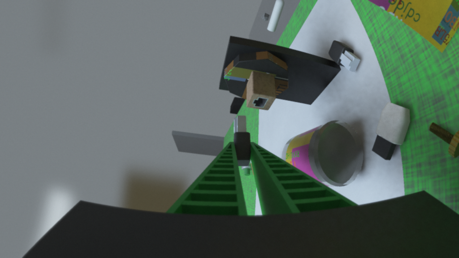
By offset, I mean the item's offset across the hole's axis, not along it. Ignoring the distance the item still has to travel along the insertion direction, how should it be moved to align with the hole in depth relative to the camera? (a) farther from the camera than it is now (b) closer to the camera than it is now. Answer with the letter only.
b
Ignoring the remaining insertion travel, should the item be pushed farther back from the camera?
No.
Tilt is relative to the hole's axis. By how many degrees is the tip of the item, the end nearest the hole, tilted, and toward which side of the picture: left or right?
3° to the left
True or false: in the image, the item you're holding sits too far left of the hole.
True
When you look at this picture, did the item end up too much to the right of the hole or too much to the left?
left
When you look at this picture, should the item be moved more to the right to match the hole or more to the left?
right
